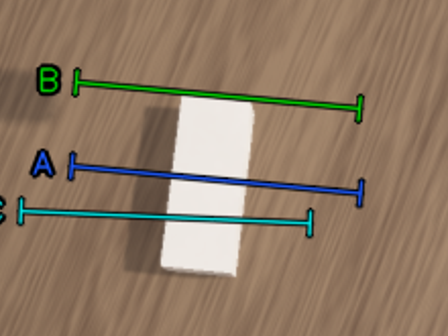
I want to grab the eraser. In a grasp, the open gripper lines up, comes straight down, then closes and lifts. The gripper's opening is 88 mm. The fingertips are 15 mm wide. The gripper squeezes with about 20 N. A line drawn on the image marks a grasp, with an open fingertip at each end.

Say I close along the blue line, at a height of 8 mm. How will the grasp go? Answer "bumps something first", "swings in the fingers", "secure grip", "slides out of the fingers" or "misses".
secure grip
